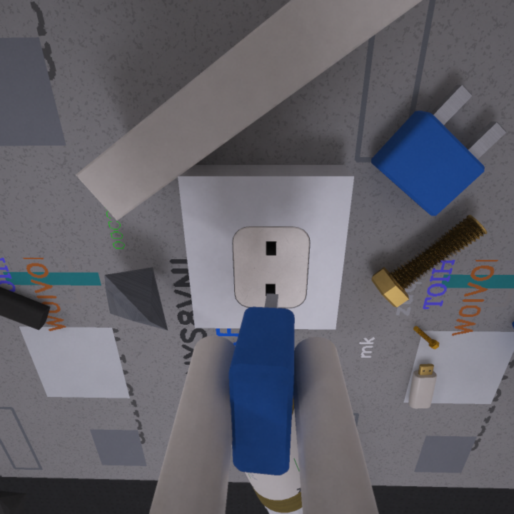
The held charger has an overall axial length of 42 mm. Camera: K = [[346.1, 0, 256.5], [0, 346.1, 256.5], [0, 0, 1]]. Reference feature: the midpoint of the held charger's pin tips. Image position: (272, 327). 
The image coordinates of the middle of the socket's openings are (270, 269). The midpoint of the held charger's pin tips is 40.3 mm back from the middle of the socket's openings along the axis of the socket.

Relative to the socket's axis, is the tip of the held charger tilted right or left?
right
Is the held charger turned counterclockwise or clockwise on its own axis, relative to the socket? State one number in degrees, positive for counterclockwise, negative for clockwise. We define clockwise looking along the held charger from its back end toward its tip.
0
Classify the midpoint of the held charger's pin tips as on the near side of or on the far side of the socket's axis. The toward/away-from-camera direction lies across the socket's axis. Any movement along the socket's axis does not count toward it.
far side
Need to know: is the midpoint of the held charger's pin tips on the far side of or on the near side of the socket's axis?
far side
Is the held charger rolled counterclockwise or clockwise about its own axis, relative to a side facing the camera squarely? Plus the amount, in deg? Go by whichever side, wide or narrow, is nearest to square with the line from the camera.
5° counterclockwise
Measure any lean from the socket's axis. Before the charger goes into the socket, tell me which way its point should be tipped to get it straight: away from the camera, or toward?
Toward
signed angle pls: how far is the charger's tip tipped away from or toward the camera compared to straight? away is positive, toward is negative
+4°
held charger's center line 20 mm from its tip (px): (267, 365)
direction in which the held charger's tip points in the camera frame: [0.11, -0.40, 0.91]
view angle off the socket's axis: 29°
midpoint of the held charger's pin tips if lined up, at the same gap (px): (271, 325)
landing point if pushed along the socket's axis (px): (271, 272)
